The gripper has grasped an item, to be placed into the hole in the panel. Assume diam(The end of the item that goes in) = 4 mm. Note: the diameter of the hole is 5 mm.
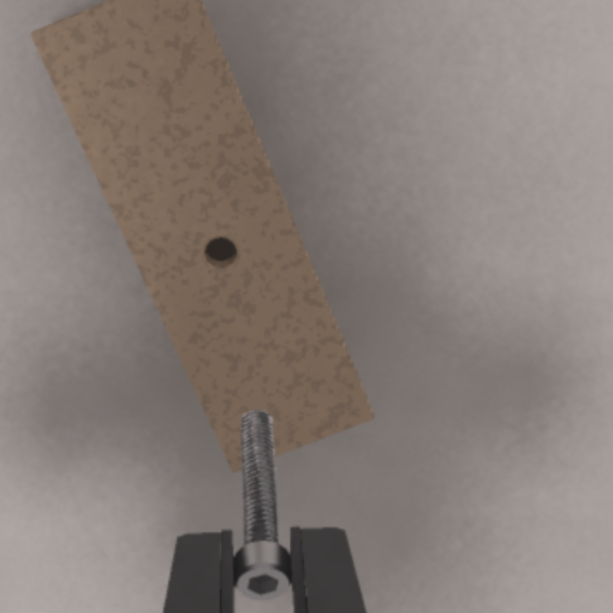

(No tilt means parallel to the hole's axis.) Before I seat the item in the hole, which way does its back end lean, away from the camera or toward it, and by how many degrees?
Away from the camera, by 18.0 degrees.
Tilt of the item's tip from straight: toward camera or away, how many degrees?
Toward, 18.0°
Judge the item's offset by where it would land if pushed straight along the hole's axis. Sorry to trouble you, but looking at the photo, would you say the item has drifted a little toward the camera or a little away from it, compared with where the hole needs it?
away
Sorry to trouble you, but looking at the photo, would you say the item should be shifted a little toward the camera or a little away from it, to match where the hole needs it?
toward
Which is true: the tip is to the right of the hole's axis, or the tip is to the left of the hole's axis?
Right
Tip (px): [256, 420]
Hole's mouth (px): [220, 253]
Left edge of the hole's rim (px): [204, 254]
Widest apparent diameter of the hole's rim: 32 px
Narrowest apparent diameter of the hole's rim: 30 px
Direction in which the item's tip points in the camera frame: [-0.04, -0.53, 0.85]
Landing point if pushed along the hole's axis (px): [249, 294]
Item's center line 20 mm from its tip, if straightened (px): [262, 515]
